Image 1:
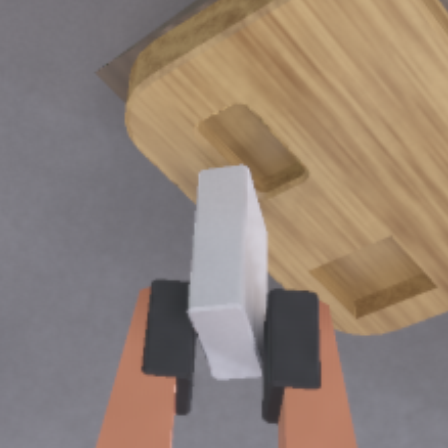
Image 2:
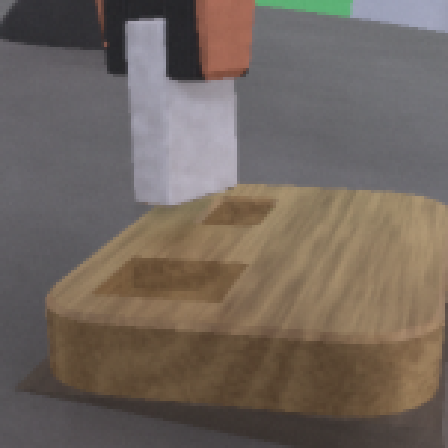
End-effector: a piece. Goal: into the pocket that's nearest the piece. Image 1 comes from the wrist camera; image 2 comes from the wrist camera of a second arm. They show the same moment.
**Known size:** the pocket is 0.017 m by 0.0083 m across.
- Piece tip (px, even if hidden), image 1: (234, 203)
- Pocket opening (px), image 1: (251, 153)
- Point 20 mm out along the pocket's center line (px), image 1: (252, 257)
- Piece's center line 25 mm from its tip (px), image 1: (227, 342)
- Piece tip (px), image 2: (187, 194)
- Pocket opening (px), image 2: (237, 210)
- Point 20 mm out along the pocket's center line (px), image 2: (236, 75)
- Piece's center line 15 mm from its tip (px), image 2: (183, 91)
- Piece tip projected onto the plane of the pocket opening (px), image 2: (188, 215)
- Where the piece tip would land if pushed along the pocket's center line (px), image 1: (234, 188)

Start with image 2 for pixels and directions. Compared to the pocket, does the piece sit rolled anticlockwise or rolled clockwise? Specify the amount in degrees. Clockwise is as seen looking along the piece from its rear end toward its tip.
Clockwise, 24°

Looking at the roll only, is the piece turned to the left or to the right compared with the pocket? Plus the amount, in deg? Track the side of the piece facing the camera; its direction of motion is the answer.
Left, 24°

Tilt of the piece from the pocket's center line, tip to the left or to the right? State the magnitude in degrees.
Right, 2°

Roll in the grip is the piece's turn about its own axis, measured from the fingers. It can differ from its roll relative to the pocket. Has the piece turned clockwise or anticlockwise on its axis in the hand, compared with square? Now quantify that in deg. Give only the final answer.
Anticlockwise, 16°

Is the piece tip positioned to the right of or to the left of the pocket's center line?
Left

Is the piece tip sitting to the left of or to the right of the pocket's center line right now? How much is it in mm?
Left, 7.1 mm

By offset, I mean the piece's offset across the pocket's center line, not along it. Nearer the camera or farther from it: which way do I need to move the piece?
Farther from it.

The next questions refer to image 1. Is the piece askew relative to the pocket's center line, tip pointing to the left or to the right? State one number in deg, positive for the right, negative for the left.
+1

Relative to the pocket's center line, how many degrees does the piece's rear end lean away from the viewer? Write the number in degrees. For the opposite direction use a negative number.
+1
